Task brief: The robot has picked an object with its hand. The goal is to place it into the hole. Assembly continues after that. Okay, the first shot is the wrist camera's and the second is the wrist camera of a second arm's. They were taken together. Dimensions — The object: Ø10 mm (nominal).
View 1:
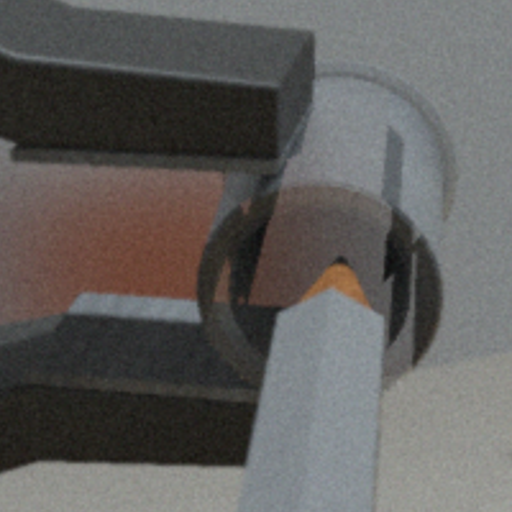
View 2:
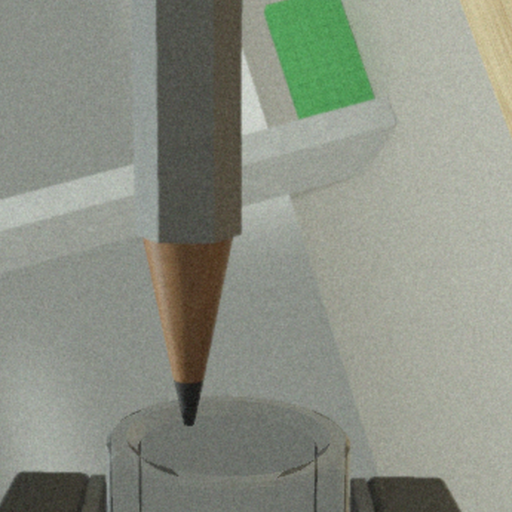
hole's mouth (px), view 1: [317, 297]
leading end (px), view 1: [341, 261]
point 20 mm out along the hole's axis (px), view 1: [302, 389]
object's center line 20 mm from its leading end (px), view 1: [330, 349]
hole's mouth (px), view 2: [227, 434]
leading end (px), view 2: [189, 424]
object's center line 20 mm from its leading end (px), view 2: [187, 220]
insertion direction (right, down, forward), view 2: [0.01, 0.98, 0.18]
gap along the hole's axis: 0.2 mm
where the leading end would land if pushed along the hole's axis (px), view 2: [189, 425]
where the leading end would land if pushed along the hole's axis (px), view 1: [341, 260]
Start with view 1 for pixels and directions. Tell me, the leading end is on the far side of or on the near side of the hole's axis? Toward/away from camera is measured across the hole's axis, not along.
near side
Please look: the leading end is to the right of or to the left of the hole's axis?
right
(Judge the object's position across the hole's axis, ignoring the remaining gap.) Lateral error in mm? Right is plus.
1.7 mm
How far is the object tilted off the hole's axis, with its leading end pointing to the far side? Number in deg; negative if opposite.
0
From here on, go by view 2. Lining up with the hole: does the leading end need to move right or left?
right
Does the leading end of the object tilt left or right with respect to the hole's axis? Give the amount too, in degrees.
0 deg
